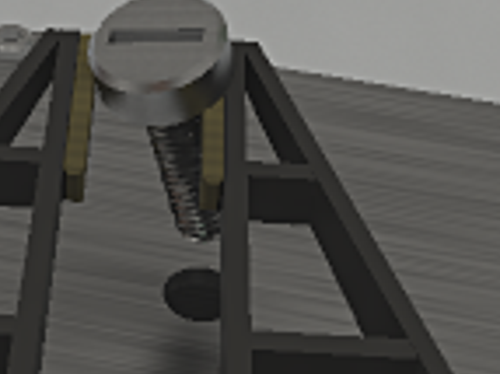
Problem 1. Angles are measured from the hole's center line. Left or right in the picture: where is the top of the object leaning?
Left
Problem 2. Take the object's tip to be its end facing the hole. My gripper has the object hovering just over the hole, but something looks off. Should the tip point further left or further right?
Further left.
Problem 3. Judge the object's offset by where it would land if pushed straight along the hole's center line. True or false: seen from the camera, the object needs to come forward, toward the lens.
True
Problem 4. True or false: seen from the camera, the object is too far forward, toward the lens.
False
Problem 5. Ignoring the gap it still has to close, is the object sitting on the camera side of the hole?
No
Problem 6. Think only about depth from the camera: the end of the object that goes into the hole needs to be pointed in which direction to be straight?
Toward the camera
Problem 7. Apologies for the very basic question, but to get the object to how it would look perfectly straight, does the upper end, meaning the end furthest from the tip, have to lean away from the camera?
Yes
